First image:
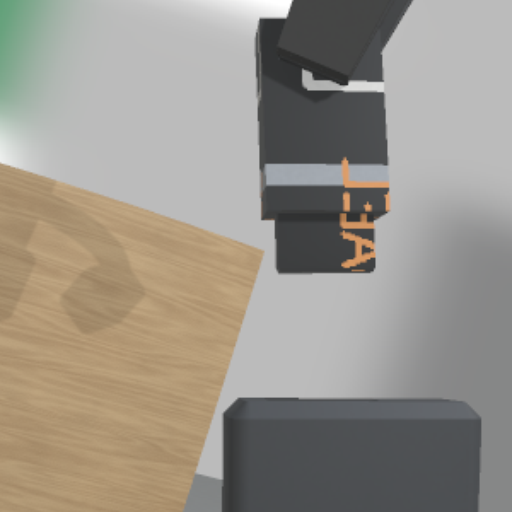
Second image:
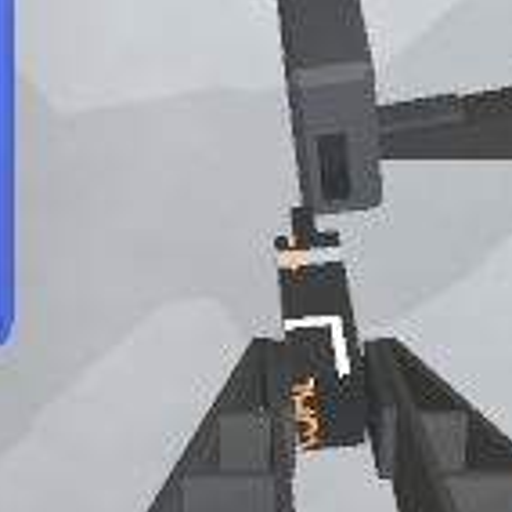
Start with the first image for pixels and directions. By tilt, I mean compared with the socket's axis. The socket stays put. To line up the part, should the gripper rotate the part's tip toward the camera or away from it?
Rotate the tip 2° toward the camera.
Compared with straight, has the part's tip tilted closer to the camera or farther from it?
Farther from the camera.
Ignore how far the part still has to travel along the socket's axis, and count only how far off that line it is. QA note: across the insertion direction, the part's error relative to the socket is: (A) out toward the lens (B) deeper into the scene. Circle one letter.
B
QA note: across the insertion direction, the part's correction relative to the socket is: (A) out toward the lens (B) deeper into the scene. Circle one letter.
A
